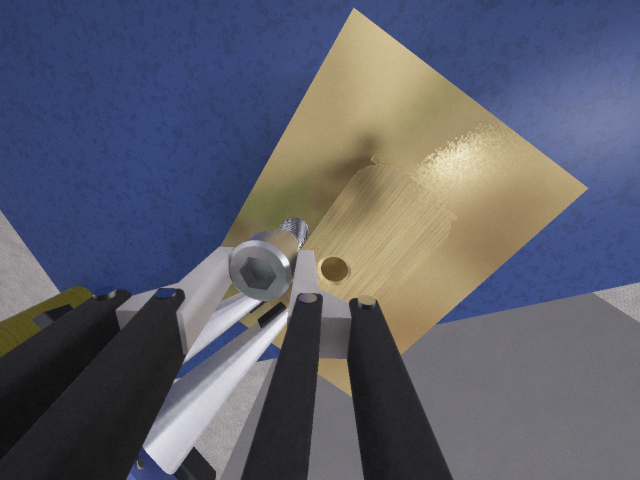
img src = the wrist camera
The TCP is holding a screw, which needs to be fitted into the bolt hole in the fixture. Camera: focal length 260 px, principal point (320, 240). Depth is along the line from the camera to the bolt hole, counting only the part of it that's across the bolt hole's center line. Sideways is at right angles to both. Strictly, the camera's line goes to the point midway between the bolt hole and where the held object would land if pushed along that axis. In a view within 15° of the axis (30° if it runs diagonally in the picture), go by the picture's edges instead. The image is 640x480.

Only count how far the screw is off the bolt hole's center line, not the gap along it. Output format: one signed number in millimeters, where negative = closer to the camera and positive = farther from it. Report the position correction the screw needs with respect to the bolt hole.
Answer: 17
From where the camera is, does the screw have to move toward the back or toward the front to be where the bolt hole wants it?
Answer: back
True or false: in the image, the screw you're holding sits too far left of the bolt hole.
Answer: True
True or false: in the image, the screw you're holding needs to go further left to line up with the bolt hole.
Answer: False
